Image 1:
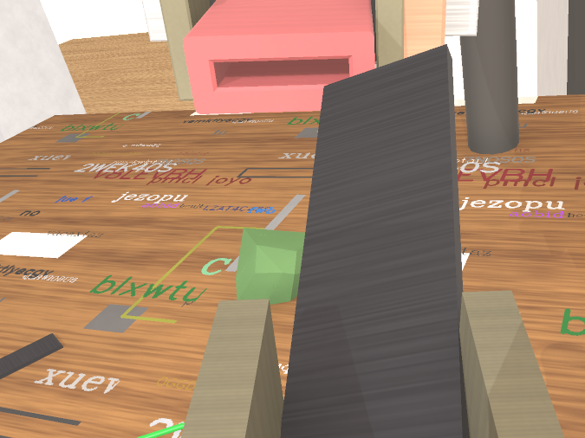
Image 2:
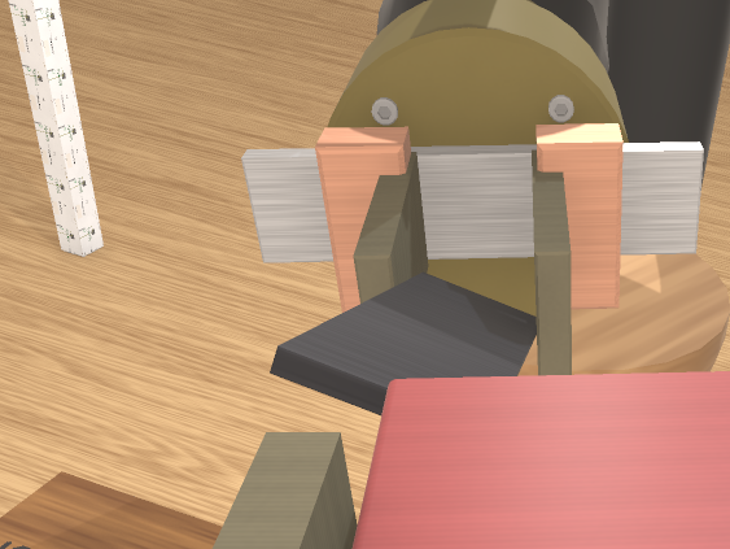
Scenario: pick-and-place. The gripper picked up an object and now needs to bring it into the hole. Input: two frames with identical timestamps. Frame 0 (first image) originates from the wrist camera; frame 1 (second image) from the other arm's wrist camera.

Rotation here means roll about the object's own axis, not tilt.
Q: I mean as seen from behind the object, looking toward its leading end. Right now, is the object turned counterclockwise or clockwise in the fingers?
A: counterclockwise
